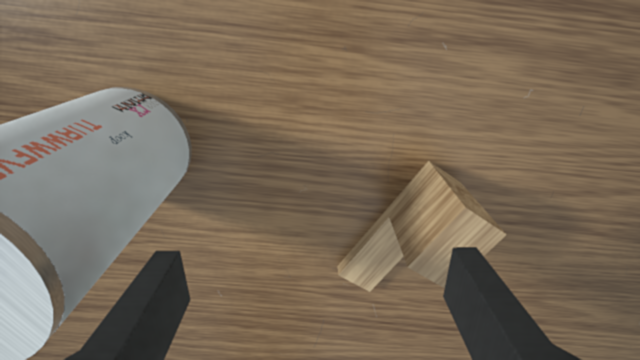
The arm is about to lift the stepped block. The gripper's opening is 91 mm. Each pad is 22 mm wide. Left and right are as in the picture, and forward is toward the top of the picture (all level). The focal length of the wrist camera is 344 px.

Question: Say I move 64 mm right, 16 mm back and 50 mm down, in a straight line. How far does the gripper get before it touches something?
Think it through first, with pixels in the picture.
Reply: Path of the gripper's tip: [317, 274] to [443, 230]
Height above the table: 102 mm to 52 mm
Nothing is in the way.
Answer: All the way

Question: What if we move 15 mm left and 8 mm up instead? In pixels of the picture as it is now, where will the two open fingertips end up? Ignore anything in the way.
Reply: [130, 294] and [410, 291]

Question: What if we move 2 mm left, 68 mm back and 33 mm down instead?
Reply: [225, 336] and [400, 334]

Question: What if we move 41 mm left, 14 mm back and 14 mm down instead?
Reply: [101, 280] and [329, 277]

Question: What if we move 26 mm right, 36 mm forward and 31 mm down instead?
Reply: [265, 148] and [501, 146]
